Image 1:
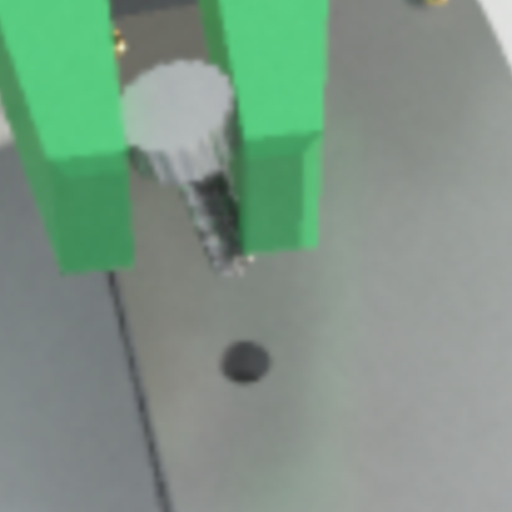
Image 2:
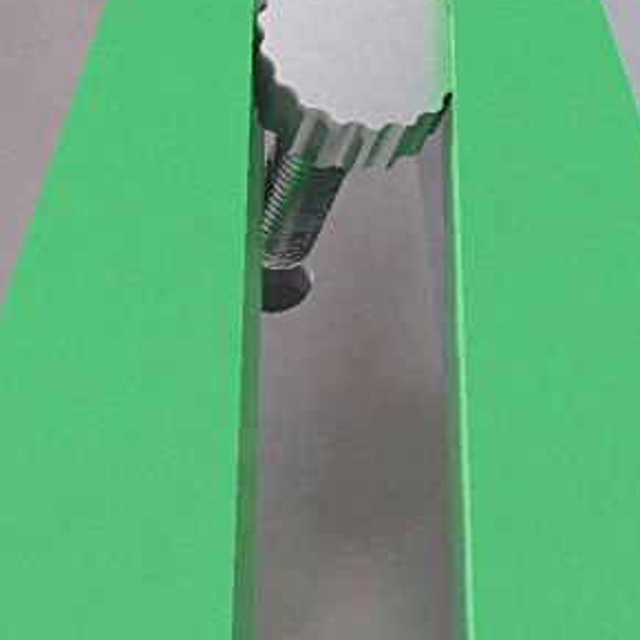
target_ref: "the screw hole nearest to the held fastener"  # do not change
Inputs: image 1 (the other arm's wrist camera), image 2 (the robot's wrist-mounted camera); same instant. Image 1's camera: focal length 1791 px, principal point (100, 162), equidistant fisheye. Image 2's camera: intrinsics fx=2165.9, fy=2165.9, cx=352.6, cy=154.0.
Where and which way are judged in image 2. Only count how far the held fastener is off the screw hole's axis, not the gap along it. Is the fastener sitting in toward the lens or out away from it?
in

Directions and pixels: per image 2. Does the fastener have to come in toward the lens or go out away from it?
out

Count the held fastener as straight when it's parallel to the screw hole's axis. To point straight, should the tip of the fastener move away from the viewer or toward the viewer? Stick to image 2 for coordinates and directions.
toward

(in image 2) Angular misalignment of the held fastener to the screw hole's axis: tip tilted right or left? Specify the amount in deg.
Left, 13°

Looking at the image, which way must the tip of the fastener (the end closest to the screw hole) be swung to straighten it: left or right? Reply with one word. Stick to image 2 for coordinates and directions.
right

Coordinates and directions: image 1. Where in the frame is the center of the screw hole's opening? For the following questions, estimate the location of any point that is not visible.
(244, 362)

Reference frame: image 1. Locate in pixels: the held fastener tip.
(232, 257)

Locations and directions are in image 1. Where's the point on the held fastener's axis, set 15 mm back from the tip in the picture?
(196, 165)

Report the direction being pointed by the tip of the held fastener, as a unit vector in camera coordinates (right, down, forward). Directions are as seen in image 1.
[0.29, 0.65, 0.70]

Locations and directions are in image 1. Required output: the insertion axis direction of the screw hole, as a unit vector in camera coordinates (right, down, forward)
[0.06, 0.68, 0.73]

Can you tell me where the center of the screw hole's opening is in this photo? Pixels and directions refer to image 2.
(272, 277)

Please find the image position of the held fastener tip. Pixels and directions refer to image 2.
(275, 237)

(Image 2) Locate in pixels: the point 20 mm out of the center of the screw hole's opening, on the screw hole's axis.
(262, 125)

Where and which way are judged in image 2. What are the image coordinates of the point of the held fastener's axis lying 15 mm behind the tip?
(327, 119)

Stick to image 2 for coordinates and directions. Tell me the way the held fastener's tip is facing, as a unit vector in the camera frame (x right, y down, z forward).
[-0.23, 0.50, 0.83]

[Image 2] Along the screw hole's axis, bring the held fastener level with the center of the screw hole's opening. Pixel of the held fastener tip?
(281, 329)

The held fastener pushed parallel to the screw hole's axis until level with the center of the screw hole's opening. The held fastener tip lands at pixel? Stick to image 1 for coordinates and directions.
(233, 332)
